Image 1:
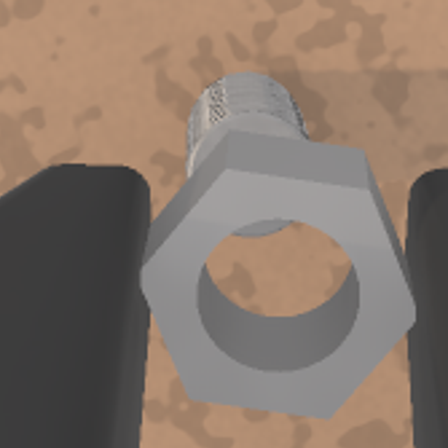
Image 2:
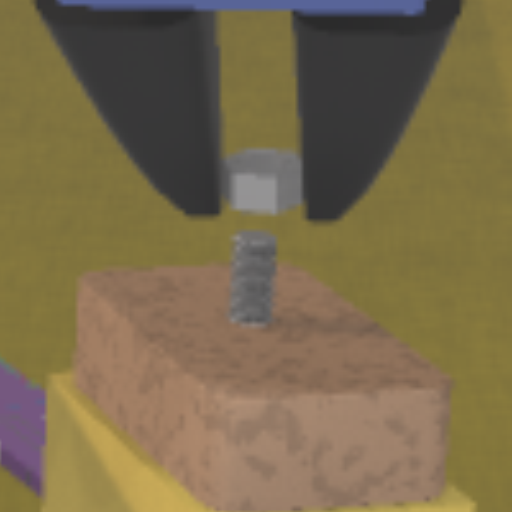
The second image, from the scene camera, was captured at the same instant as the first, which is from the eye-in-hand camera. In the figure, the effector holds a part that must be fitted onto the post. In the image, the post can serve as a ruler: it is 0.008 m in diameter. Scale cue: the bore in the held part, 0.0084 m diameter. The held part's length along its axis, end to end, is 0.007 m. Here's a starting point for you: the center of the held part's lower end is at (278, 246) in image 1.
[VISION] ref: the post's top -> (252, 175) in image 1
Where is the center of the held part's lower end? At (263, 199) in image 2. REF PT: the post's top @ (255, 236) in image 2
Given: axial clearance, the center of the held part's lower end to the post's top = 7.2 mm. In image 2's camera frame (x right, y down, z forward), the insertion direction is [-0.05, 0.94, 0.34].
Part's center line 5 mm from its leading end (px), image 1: (278, 282)
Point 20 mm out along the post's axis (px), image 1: (265, 270)
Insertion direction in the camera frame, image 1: [-0.06, -0.09, 0.99]
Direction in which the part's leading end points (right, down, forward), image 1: [-0.01, -0.20, 0.98]
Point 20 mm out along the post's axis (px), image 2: (262, 122)
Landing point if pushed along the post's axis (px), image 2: (261, 240)
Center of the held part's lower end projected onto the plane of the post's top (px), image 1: (272, 214)
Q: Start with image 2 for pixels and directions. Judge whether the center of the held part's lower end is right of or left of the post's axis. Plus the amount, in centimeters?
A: 0.11 cm right
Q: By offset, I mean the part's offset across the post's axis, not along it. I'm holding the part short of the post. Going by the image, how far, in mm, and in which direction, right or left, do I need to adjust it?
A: 1.1 mm, left
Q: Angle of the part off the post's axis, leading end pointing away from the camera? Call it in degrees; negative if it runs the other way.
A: 6
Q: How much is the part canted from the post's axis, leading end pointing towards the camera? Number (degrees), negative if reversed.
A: -6
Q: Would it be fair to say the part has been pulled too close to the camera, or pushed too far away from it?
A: pulled
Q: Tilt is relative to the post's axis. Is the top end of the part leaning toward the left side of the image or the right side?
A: Left side
